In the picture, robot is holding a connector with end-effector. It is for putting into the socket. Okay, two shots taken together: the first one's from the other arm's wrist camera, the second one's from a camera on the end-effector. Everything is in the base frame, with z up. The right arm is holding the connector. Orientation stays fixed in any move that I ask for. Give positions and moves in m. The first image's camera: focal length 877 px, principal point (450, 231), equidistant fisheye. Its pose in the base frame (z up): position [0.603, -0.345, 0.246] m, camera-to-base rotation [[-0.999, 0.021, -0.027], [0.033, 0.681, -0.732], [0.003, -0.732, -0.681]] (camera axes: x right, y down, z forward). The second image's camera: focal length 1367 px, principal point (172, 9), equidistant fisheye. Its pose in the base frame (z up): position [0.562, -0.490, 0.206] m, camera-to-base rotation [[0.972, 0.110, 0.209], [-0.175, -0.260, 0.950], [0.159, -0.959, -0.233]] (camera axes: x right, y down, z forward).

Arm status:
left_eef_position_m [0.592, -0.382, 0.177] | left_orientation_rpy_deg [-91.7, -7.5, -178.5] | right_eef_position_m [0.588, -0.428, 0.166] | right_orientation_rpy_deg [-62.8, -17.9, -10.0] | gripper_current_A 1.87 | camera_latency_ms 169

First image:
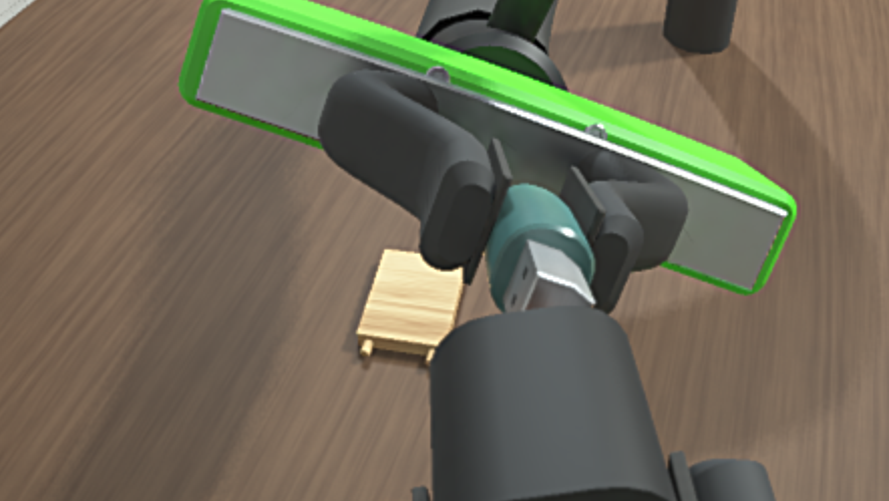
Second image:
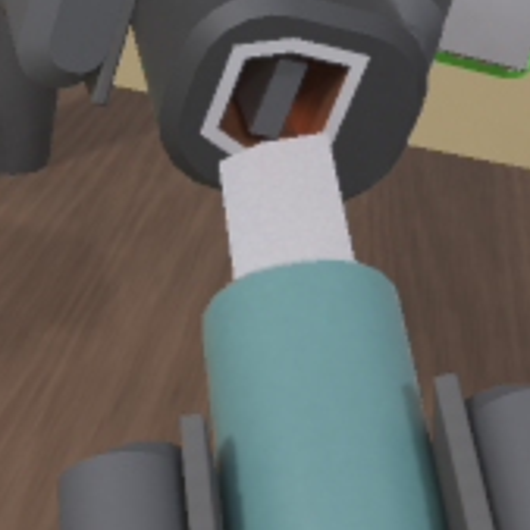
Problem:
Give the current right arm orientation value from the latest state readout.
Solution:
[-62.8, -17.9, -10.0]
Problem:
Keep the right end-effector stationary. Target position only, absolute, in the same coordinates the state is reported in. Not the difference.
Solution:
[0.588, -0.428, 0.166]
